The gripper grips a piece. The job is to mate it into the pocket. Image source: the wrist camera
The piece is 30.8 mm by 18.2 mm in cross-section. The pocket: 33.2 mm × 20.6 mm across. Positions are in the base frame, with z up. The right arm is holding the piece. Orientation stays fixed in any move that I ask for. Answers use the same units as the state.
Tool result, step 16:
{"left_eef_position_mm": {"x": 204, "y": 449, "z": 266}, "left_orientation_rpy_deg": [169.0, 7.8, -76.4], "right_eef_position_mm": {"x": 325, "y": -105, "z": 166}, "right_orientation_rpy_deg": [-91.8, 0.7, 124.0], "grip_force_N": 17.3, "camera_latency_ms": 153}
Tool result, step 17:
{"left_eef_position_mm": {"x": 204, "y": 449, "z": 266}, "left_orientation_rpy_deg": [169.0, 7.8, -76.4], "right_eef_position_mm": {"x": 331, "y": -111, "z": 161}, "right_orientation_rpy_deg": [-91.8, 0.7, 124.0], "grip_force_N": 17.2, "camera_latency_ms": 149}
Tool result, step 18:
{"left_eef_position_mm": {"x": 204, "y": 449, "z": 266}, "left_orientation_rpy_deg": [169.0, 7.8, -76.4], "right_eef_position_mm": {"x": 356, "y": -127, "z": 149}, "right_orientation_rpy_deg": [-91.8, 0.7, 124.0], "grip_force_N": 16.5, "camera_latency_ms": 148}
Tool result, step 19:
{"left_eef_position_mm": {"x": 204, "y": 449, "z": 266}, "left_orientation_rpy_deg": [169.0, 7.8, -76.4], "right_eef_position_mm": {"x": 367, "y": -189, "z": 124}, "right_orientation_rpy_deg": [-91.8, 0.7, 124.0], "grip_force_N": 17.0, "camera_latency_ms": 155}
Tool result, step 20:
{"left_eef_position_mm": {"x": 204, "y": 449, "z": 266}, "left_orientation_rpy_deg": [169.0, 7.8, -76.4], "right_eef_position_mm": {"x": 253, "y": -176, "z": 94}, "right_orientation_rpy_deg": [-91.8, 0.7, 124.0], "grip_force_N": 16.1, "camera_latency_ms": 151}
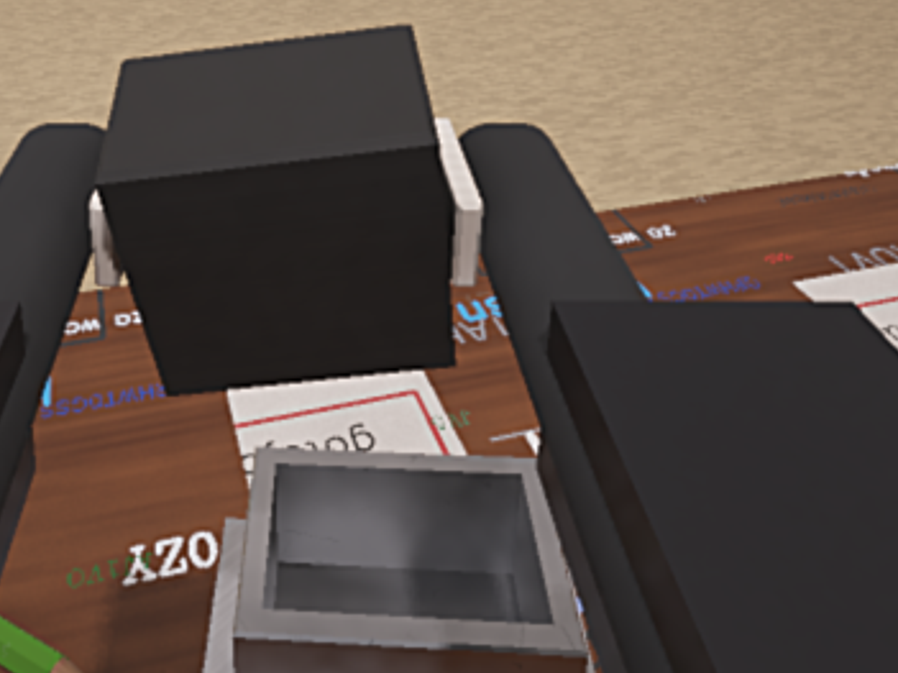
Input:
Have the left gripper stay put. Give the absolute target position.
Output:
{"x": 204, "y": 449, "z": 266}
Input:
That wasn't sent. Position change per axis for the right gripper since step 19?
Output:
{"x": -114, "y": 13, "z": -30}
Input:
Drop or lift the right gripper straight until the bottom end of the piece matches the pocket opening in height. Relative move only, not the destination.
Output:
{"x": 0, "y": 0, "z": -33}
